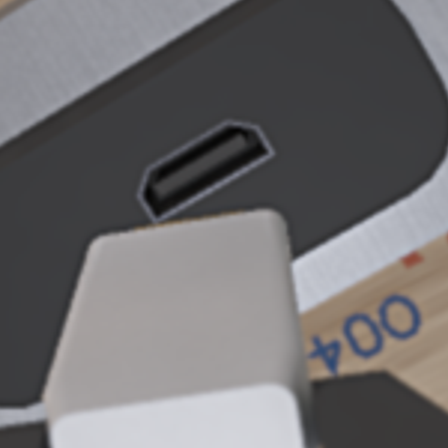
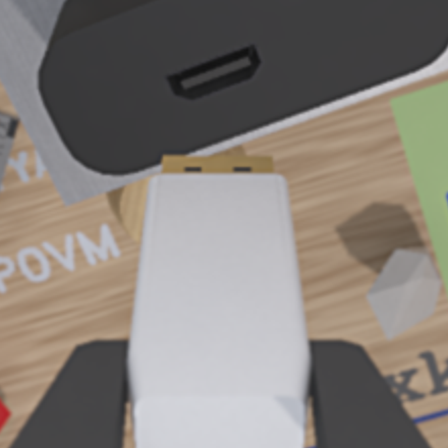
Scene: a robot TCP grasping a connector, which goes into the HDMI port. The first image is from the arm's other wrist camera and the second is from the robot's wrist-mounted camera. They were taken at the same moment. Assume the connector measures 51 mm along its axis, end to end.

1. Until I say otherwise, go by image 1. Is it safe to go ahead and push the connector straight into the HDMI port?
Not yet. Twist the connector 21° counterclockwise, as seen from its rear end. Then guide it straight in.
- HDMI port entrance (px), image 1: [200, 167]
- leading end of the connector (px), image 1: [193, 242]
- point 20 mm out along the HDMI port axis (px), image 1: [195, 209]
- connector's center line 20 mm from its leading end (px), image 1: [189, 307]
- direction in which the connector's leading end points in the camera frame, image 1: [0.07, -0.29, 0.95]
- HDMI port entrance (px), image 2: [215, 75]
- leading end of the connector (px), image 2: [217, 170]
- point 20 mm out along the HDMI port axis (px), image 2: [217, 127]
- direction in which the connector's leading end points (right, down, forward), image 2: [0.00, -0.46, 0.89]
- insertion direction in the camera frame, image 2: [-0.01, -0.46, 0.89]
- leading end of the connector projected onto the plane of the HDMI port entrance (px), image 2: [214, 75]
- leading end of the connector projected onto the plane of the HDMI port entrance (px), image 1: [202, 165]
